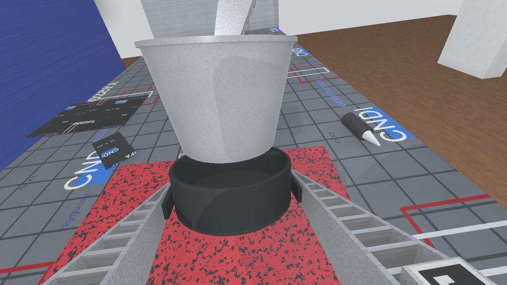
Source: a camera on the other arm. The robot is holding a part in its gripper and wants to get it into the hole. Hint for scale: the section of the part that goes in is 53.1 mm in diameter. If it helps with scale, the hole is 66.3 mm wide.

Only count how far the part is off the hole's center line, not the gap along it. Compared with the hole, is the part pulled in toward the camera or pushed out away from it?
Pushed out
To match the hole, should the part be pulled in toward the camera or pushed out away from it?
Pulled in
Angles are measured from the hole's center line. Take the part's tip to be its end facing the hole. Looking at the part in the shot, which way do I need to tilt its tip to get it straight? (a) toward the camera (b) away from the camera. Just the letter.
a
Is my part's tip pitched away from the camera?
Yes.
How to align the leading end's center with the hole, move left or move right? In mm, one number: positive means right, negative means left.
+0.3
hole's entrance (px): (231, 160)
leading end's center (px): (229, 141)
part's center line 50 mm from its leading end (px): (220, 49)
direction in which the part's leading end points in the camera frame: [0.04, 0.91, 0.40]
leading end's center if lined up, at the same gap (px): (229, 142)
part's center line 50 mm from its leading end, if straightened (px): (220, 50)
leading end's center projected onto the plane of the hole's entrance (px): (230, 158)
